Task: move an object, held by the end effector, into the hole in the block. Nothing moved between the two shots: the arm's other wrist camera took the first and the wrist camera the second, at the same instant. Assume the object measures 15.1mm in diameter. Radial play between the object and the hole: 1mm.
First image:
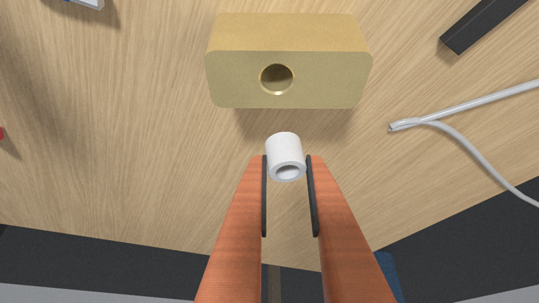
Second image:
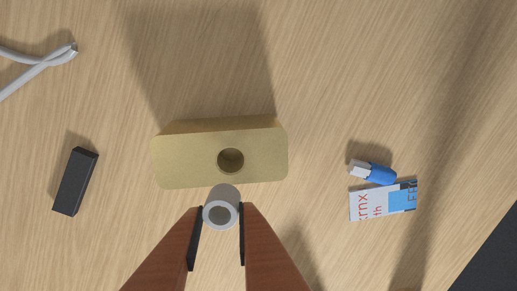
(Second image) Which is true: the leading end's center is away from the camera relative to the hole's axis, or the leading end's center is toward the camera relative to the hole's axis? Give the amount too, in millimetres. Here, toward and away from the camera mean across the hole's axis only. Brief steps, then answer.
The second image: leading end at (224, 197), hole at (230, 161)
The first image: leading end at (282, 144), hole at (276, 79)
Let g be the gap along the axis, d the offset away from the second image's camera, and s the offset to the right in the second image
s ≈ -1.5 mm
In the second image it looks 17.0 mm out along the axis: 0.37 g + 0.93 d + 0.01 s = 17.0
In the first image it looks 26.0 mm out along the axis: 0.58 g - 0.8 d - 0.18 s = 26.0
Solving: g = 44.9 mm, d = 0.4 mm
Final answer: away, 0.4 mm

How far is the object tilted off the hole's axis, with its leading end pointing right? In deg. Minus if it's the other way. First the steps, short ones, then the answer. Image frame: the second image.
Leading end at (224, 197)
10 mm back along its center line: (221, 209)
If it were straight, that would be at (223, 209)
The difference has a component of 2.5 px left
At about 2.37 px/mm, that's 2.5 / 2.37 = 1.1 mm
Its tail end leans asin(1.1 / 10) = 6° that way, so its leading end points right
Final answer: 6
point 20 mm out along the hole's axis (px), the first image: (277, 105)
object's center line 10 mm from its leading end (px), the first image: (286, 163)
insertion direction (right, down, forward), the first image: [0.00, -0.77, 0.64]
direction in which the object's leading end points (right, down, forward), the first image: [-0.11, -0.77, 0.63]
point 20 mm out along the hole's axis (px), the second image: (229, 174)
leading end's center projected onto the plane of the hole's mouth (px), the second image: (228, 161)
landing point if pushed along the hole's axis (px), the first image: (279, 79)
